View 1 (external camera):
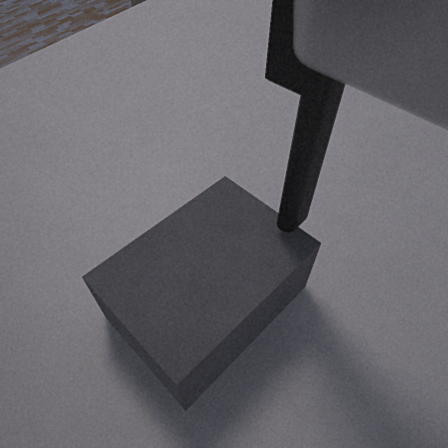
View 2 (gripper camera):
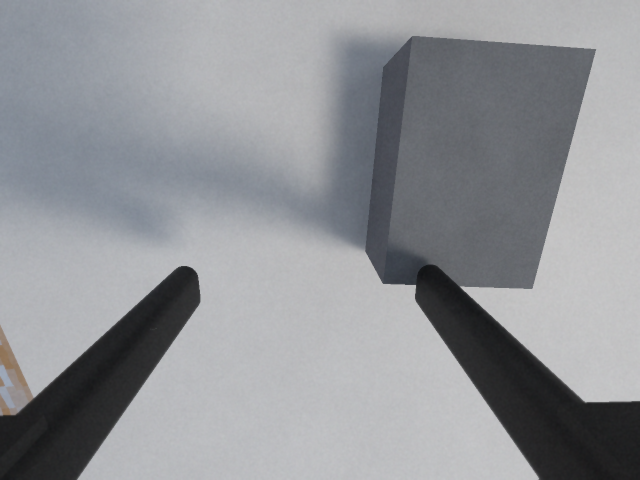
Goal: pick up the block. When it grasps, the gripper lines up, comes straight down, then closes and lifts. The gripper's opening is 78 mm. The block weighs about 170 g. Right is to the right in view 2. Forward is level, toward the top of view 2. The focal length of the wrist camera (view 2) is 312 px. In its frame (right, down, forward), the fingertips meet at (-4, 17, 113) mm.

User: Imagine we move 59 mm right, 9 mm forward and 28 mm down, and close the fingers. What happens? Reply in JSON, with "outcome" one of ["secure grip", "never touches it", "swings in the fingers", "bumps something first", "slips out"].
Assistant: {"outcome": "secure grip"}

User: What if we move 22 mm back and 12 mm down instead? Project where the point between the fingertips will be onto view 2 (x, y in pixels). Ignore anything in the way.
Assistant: (309, 322)

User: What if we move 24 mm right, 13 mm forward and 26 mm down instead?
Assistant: (363, 232)

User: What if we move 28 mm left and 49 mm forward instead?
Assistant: (216, 143)

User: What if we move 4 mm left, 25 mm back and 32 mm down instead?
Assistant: (300, 305)

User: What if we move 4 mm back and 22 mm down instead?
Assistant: (309, 274)
